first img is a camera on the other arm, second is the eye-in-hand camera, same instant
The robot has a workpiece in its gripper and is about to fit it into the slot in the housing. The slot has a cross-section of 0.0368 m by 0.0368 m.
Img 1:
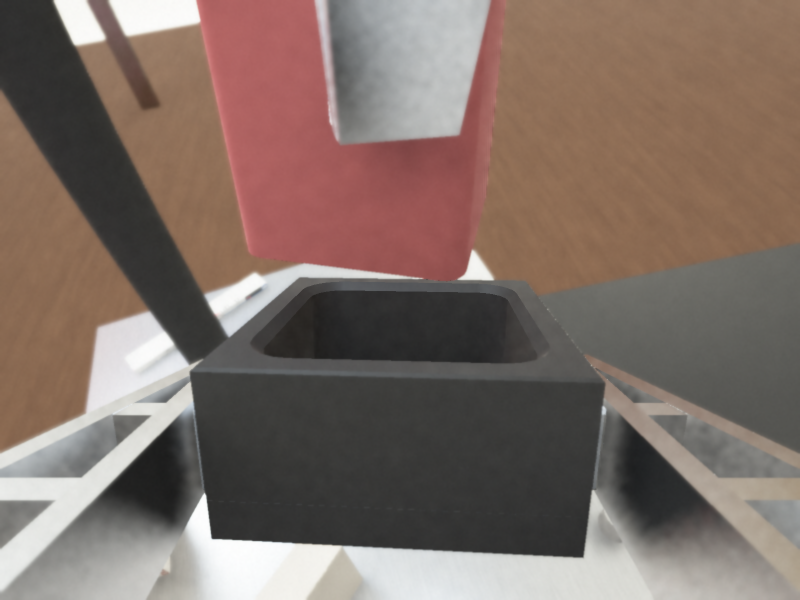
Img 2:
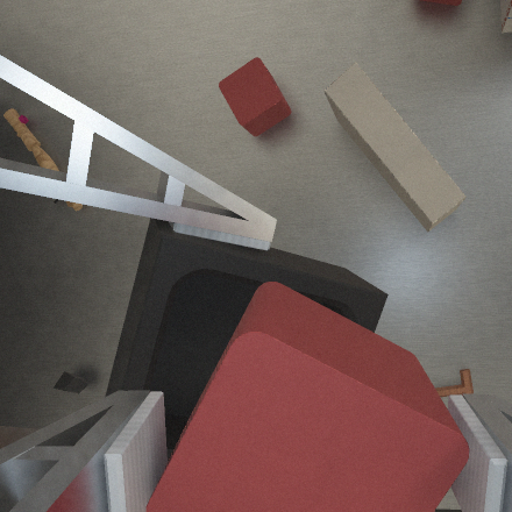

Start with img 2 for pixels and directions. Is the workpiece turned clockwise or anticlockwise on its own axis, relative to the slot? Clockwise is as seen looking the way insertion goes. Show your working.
Across its leading end, its midline runs from (222, 353) to (380, 433)
Matched to the slot, that would run from (217, 367) to (386, 420)
So it's rolled about 10° clockwise
Final answer: Clockwise

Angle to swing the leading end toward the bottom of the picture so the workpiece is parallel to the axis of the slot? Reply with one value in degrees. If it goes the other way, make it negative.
-5

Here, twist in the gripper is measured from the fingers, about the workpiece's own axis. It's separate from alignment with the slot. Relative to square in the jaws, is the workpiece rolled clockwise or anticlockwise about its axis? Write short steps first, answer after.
Across its leading end, its midline runs from (222, 353) to (380, 433)
Square in the fingers, that would run from (213, 393) to (392, 395)
So it's rolled about 28° clockwise
Final answer: Clockwise

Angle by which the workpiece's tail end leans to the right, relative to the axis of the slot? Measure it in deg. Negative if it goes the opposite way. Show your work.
Leading end at (302, 394)
30 mm back along its center line: (300, 481)
If it were straight, that would be at (374, 492)
The difference has a component of 70.4 px to the left
At about 7.29 px/mm, that's 70.4 / 7.29 = 9.7 mm
Its tail end leans asin(9.7 / 30) = 19° that way, so its leading end points to the right
Final answer: -19

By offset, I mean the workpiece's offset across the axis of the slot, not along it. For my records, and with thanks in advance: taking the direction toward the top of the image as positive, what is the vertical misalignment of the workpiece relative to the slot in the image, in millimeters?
+2.4 mm

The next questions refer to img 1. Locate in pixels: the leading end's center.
(378, 218)

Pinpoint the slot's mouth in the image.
(403, 312)

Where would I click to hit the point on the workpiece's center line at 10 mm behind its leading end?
(376, 158)

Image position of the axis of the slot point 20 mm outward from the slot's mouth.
(404, 183)

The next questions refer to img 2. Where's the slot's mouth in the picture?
(249, 379)

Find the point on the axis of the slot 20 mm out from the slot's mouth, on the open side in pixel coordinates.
(277, 427)

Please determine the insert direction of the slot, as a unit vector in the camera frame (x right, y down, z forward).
[-0.31, -0.33, 0.89]

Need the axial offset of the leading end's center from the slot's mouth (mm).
14.1 mm

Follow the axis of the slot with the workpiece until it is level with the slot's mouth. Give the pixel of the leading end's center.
(280, 364)

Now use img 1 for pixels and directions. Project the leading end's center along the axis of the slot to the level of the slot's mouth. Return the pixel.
(380, 302)
